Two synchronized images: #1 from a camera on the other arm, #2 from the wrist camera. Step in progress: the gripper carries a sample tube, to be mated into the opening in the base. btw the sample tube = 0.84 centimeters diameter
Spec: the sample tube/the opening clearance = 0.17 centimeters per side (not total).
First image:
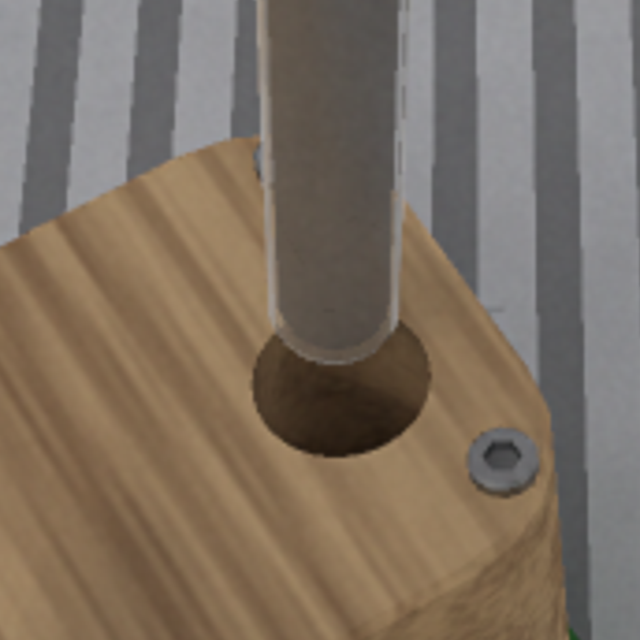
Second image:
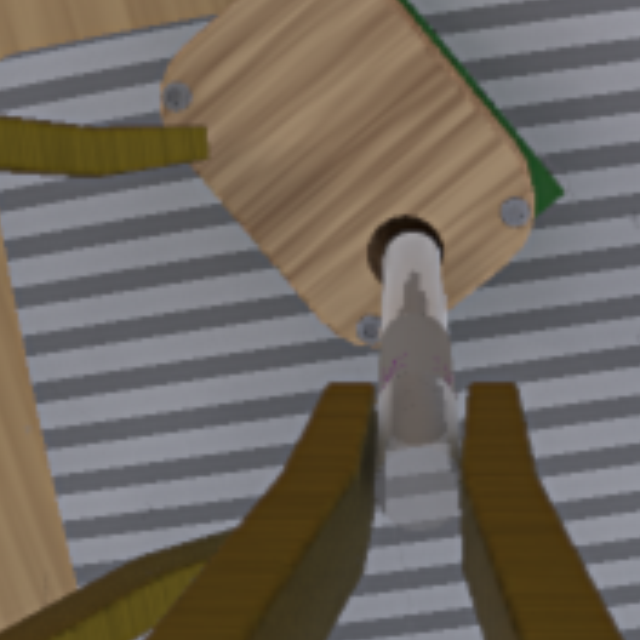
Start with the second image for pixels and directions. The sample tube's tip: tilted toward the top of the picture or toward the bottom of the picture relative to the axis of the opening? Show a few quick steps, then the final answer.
Tip at (412, 258)
50 mm back along its center line: (415, 363)
If it were straight, that would be at (386, 318)
The difference has a component of 45.6 px toward the bottom of the picture
At about 8.51 px/mm, that's 45.6 / 8.51 = 5.4 mm
Its rear end leans asin(5.4 / 50) = 6° that way, so its tip points toward the top of the picture
=> up
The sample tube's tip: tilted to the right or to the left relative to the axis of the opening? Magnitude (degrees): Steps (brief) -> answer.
Tip at (412, 258)
50 mm back along its center line: (415, 363)
If it were straight, that would be at (386, 318)
The difference has a component of 27.9 px to the right
At about 8.64 px/mm, that's 27.9 / 8.64 = 3.2 mm
Its rear end leans asin(3.2 / 50) = 4° that way, so its tip points to the left
=> 4° left
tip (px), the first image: (333, 316)
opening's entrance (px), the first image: (341, 379)
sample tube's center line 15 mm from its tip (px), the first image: (333, 168)
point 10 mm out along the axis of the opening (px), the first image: (323, 296)
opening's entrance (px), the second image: (405, 253)
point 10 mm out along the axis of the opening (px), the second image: (401, 263)
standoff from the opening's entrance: 5.6 mm
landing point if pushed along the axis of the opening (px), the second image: (414, 253)
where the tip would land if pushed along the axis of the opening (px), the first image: (343, 362)
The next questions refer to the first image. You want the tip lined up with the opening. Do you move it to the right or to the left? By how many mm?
0.4 mm left
